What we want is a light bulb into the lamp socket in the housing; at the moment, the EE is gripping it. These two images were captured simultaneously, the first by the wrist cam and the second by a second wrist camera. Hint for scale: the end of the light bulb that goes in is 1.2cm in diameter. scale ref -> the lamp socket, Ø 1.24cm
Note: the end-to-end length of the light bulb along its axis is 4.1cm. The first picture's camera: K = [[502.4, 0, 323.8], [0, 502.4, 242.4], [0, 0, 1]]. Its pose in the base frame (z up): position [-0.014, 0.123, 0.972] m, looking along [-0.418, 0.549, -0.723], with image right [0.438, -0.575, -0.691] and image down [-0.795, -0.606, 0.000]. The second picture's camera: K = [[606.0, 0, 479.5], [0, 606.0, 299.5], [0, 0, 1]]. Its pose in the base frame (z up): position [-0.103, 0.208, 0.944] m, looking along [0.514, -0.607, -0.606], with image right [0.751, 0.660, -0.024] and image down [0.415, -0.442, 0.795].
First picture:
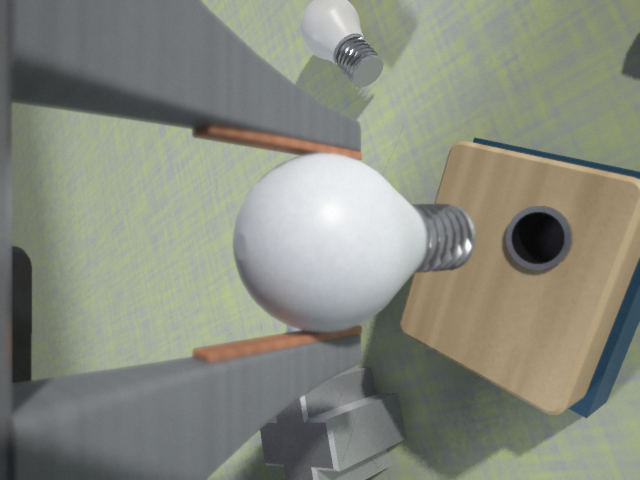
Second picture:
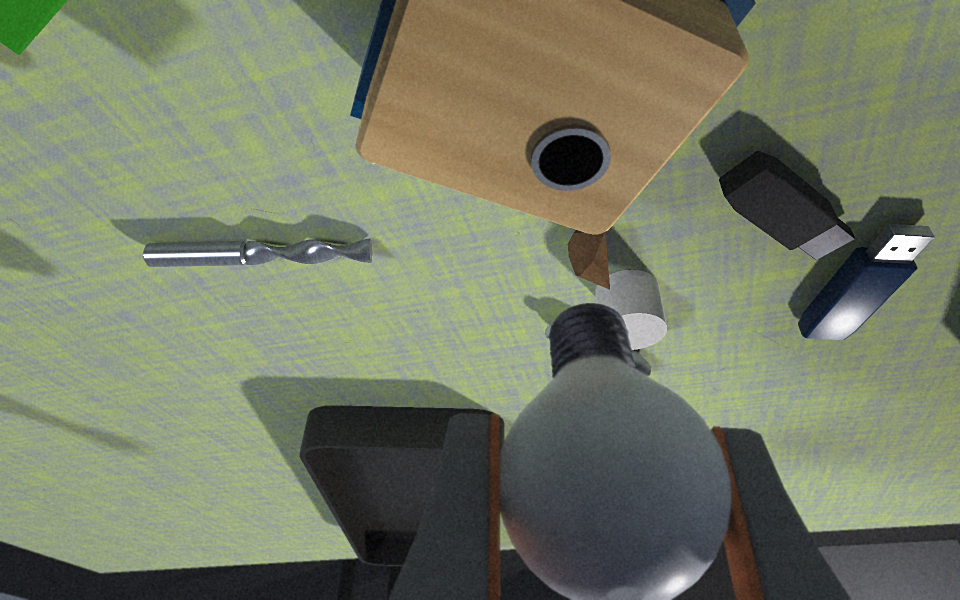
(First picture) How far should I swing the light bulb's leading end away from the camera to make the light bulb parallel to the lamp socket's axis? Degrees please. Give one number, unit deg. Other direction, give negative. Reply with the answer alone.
14
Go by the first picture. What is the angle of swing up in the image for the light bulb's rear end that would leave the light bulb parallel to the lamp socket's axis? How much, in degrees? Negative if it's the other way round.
3
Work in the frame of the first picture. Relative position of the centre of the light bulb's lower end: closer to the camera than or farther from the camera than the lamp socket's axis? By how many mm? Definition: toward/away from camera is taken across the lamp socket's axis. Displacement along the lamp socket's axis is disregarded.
0.0 mm
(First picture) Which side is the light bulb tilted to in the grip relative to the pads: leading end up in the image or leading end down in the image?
up
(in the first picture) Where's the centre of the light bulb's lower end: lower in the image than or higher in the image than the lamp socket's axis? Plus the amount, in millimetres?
lower, 0.1 mm
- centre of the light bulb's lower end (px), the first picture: (452, 236)
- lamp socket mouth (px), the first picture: (537, 238)
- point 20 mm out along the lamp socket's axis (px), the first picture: (500, 237)
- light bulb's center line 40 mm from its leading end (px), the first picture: (245, 246)
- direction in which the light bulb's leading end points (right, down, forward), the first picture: [0.85, -0.04, 0.53]
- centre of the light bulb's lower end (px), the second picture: (587, 330)
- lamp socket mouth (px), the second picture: (570, 161)
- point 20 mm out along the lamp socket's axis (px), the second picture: (578, 237)
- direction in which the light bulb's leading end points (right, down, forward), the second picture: [0.05, -0.62, 0.78]
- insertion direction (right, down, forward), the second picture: [0.02, -0.80, 0.61]
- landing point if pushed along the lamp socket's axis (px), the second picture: (570, 161)
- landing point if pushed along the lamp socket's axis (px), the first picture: (536, 238)
